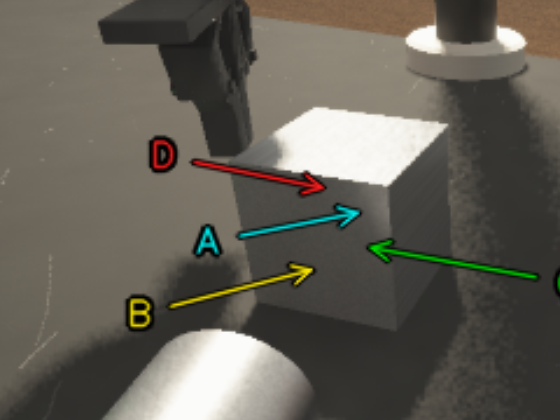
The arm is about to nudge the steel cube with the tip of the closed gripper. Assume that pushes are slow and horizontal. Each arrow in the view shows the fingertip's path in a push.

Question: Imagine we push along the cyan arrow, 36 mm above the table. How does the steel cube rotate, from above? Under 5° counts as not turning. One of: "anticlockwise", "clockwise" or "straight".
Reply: anticlockwise
